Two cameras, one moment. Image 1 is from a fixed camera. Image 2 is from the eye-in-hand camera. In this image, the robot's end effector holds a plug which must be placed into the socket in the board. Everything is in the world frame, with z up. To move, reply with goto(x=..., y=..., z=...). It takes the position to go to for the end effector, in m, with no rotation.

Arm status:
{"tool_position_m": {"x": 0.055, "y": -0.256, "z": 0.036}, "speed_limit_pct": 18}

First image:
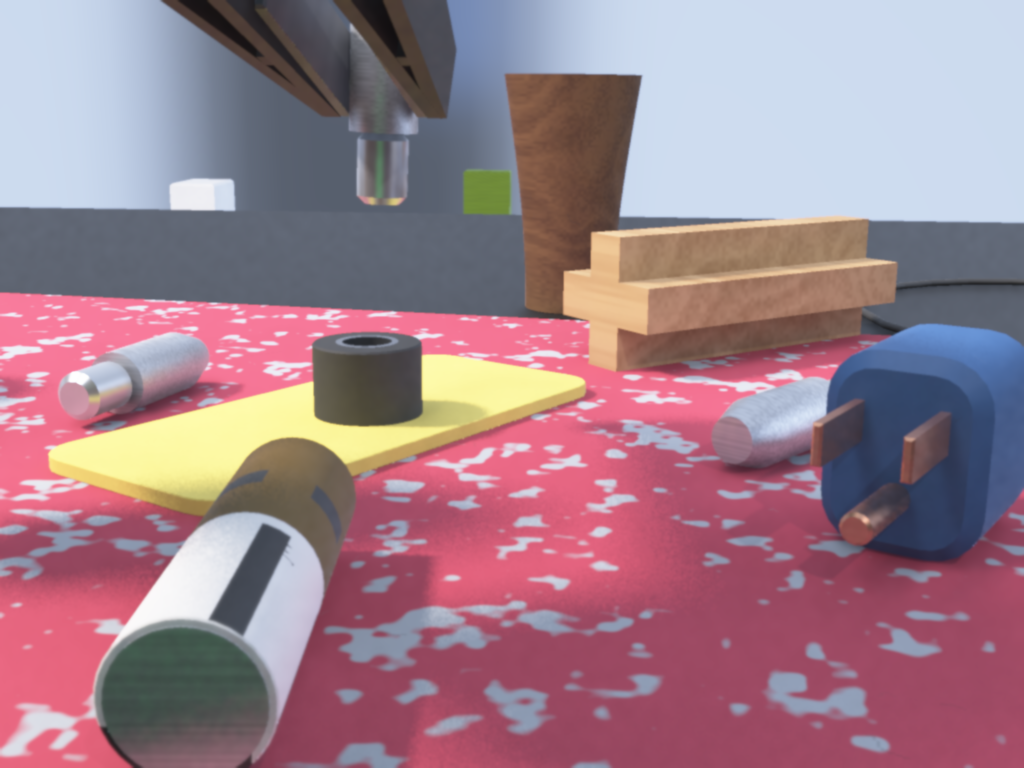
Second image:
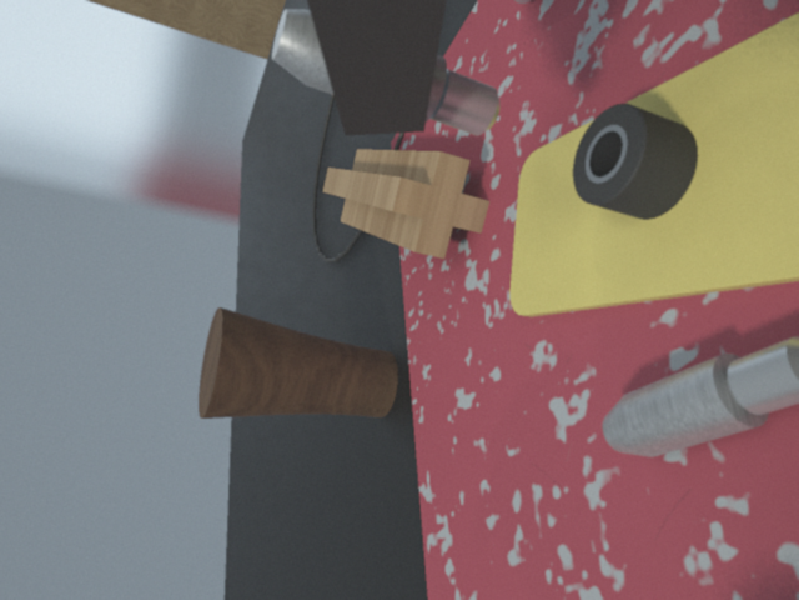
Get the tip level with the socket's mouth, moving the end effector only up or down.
goto(x=0.055, y=-0.256, z=0.008)
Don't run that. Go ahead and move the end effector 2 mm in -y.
goto(x=0.055, y=-0.258, z=0.036)
